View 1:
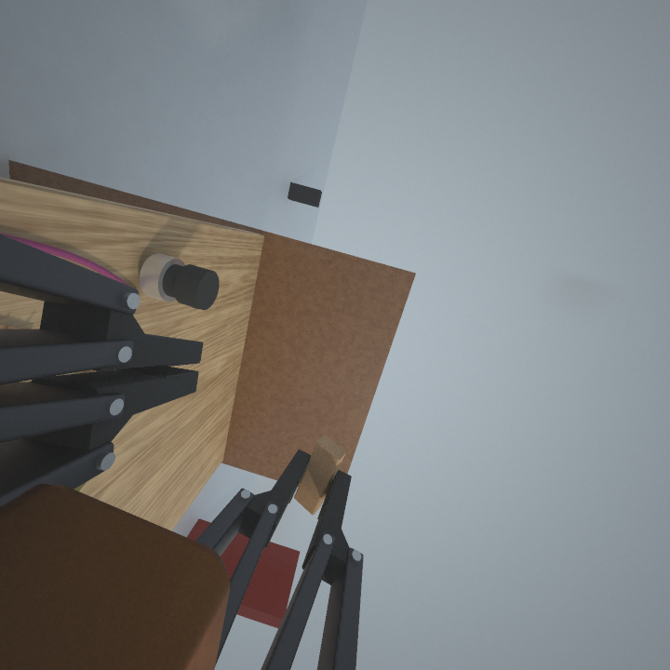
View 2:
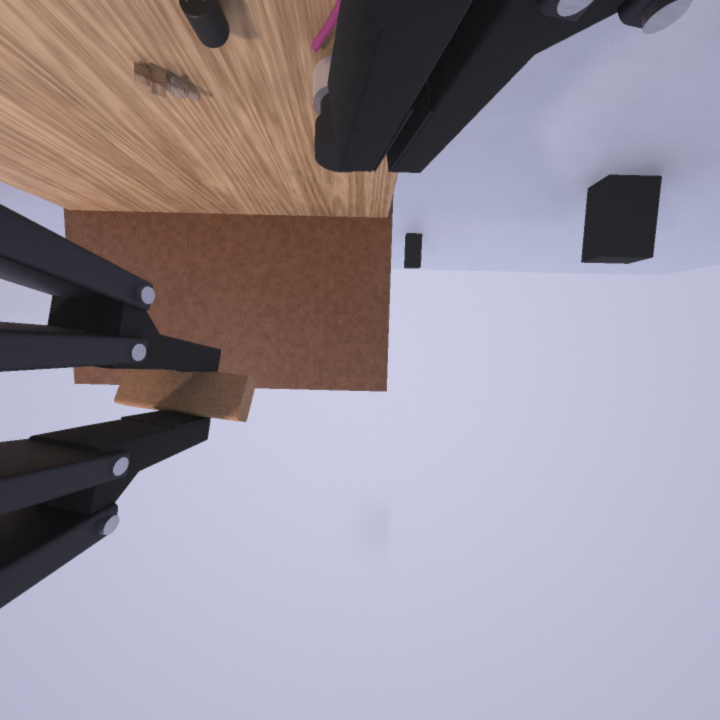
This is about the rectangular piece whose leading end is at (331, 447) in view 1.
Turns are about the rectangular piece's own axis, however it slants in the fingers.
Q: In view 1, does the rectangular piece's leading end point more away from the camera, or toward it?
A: toward
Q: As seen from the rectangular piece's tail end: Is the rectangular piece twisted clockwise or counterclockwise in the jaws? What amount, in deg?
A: 17° counterclockwise
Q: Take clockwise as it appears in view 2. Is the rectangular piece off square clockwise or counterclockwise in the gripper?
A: clockwise
